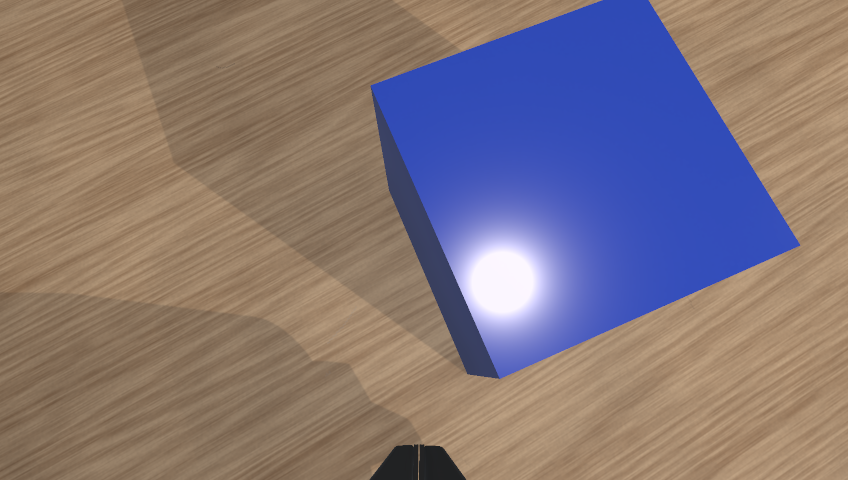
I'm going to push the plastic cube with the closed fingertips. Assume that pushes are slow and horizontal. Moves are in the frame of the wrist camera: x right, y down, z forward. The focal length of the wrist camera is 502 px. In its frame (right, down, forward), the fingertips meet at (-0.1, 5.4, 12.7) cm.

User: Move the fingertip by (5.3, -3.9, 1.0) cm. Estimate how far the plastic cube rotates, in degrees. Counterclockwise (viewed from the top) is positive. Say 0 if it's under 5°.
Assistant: 9

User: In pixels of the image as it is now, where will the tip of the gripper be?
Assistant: (611, 292)

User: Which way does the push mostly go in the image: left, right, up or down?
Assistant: right

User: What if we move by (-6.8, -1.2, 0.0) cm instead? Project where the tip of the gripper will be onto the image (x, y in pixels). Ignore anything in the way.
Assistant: (152, 402)

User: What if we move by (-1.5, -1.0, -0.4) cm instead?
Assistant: (357, 418)
